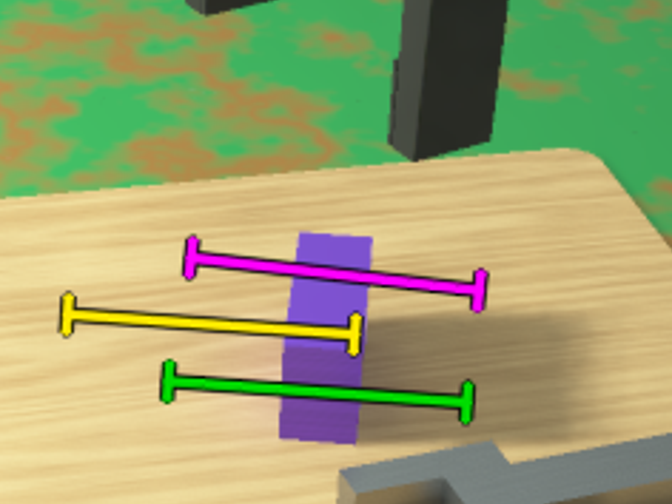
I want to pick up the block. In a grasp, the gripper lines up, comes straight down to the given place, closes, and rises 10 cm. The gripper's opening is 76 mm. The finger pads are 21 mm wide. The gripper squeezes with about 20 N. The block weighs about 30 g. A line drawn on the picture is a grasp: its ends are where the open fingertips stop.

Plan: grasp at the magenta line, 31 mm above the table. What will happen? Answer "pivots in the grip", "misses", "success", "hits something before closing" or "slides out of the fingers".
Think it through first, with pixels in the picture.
Open fingertips: [191, 257] and [479, 290]
Way in: clear.
Between the pads: nothing. They close 3 mm short of it.
Answer: misses
